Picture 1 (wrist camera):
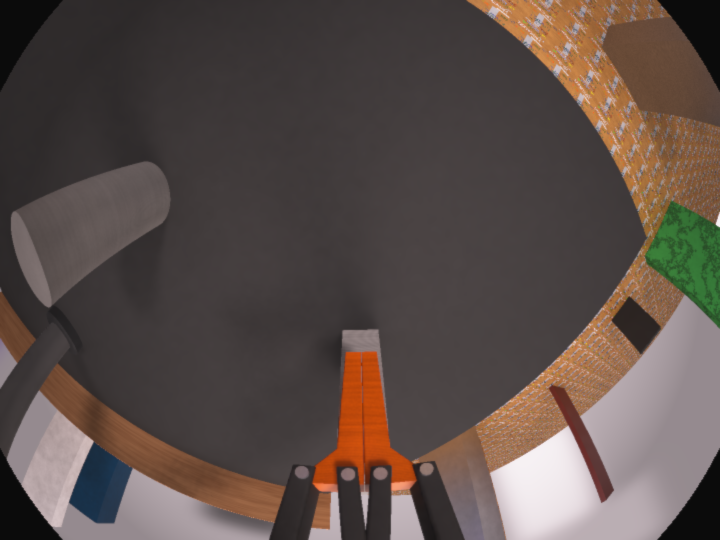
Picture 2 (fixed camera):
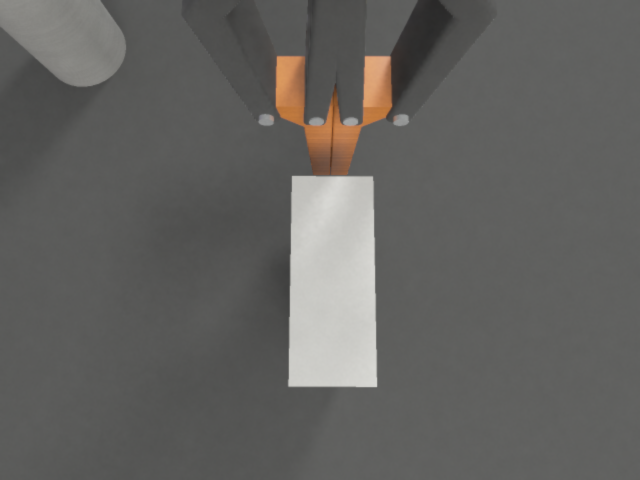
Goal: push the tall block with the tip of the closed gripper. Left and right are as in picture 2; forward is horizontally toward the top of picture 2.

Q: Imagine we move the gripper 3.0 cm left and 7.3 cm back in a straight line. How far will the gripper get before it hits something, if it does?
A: About 1.6 cm
